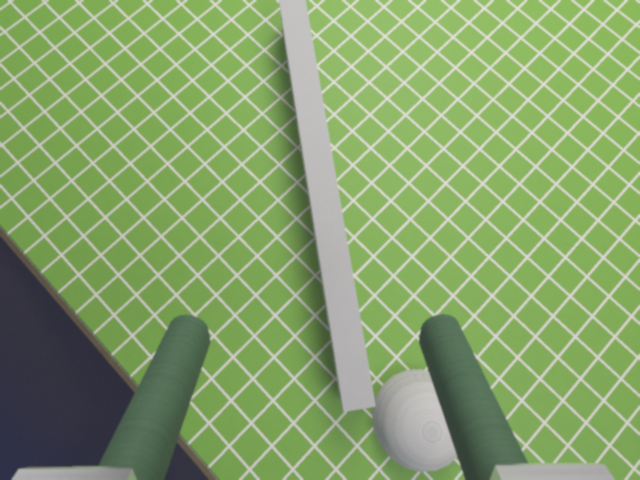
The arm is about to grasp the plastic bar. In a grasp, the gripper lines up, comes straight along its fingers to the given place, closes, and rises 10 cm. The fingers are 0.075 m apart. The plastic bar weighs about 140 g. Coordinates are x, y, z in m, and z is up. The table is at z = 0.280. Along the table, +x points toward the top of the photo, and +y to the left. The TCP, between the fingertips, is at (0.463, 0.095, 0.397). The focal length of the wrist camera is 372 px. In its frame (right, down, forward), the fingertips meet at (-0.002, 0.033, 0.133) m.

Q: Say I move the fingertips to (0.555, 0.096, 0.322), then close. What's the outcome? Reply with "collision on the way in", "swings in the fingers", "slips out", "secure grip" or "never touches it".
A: never touches it

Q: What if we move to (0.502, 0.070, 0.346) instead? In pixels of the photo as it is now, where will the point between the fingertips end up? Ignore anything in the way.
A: (363, 249)

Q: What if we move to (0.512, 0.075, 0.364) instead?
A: (358, 221)

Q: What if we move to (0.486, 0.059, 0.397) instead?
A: (413, 270)
